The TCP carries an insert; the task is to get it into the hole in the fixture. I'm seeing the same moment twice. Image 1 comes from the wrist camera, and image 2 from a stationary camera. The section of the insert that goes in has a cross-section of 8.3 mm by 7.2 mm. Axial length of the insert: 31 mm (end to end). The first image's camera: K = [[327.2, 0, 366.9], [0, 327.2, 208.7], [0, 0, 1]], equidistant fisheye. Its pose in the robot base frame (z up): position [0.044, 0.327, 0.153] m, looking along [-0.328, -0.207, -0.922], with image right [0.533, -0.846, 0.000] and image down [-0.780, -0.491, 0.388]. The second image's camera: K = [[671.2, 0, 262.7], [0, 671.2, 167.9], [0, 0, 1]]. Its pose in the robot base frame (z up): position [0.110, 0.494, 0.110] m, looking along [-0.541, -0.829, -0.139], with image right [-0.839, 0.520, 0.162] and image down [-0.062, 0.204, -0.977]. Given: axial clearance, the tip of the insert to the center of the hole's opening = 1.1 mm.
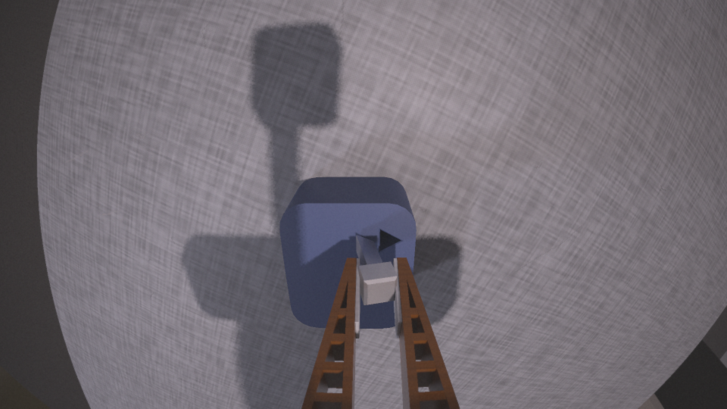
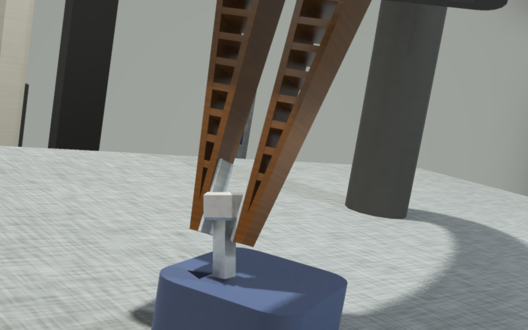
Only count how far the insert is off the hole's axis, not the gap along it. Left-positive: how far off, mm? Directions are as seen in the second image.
-9 mm

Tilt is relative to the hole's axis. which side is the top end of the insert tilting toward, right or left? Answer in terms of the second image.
left

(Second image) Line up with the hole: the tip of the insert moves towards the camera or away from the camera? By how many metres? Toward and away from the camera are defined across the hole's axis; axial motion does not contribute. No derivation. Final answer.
Away, 0.005 m

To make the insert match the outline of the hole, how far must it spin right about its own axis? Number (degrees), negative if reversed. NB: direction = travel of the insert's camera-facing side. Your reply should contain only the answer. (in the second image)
0.0

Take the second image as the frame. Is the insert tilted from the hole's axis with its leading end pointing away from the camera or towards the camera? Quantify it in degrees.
Towards, 10.9 degrees

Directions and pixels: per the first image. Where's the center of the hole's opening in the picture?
(387, 240)

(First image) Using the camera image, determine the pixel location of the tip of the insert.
(361, 242)

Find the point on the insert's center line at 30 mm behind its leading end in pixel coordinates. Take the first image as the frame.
(380, 291)

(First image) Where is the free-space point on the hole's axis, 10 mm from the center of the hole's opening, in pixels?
(388, 253)

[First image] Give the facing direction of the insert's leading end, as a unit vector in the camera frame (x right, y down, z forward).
[-0.22, -0.47, 0.86]

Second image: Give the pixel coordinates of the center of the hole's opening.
(199, 273)

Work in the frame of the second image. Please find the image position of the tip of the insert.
(224, 278)

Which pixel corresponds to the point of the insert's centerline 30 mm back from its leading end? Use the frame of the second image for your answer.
(224, 194)

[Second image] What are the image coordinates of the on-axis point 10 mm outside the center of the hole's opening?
(203, 247)

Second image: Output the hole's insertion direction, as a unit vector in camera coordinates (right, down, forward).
[-0.16, 0.98, 0.14]

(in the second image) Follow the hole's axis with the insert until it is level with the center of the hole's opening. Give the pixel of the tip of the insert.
(223, 281)

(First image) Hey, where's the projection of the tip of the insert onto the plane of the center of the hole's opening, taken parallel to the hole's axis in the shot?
(362, 240)
